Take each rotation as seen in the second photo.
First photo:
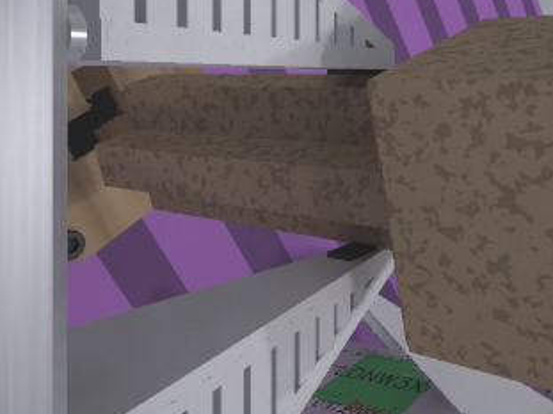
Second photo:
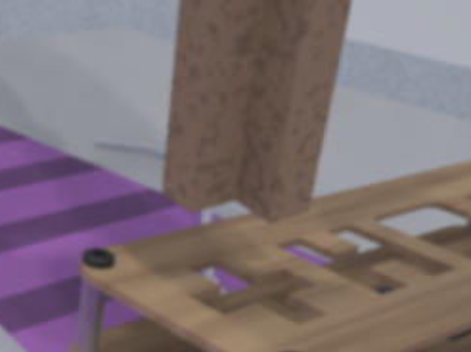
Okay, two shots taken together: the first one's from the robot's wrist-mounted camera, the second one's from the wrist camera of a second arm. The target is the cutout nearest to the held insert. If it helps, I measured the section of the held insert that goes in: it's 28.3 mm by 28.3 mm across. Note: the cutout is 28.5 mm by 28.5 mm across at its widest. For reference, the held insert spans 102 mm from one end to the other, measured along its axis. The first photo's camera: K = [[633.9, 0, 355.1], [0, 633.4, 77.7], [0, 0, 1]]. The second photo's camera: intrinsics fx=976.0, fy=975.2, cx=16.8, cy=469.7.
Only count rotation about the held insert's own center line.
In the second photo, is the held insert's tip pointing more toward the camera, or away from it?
Away

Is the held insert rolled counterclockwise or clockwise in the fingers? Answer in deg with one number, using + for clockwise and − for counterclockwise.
-16
